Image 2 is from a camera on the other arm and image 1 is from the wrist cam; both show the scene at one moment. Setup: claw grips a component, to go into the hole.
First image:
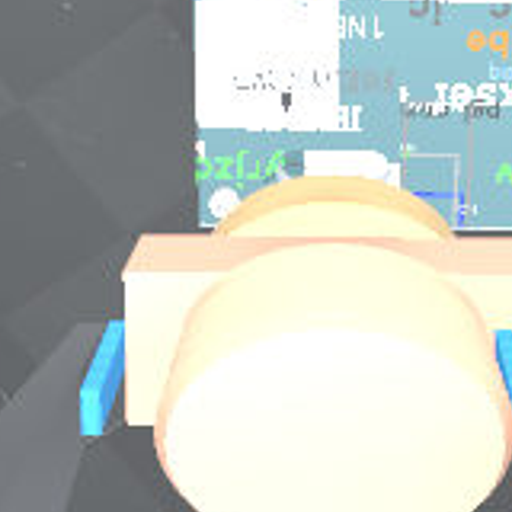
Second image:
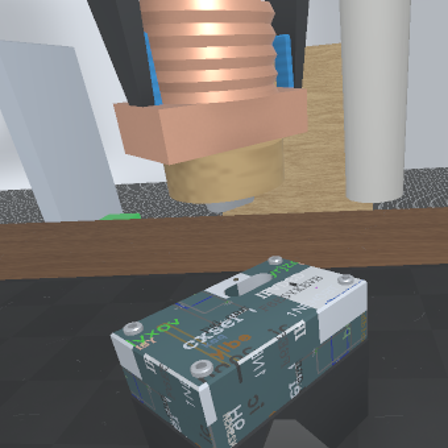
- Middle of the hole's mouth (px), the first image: (333, 172)
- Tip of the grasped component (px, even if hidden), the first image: (332, 255)
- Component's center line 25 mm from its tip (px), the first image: (333, 323)
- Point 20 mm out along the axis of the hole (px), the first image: (332, 217)
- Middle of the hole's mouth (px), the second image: (248, 284)
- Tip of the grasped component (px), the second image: (231, 204)
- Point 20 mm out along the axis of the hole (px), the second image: (240, 233)
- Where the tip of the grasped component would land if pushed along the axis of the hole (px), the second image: (244, 283)
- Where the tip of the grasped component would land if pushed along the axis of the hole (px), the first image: (334, 182)
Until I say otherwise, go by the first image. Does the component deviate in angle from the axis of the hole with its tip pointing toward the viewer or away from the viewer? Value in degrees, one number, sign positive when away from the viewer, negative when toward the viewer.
5
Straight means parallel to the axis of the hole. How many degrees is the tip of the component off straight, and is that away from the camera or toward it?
5°, away from the camera
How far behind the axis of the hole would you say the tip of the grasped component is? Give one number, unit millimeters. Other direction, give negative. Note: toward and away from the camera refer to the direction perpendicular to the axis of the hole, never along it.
2.1
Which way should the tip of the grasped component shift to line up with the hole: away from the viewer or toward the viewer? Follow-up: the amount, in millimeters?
2.1 mm toward
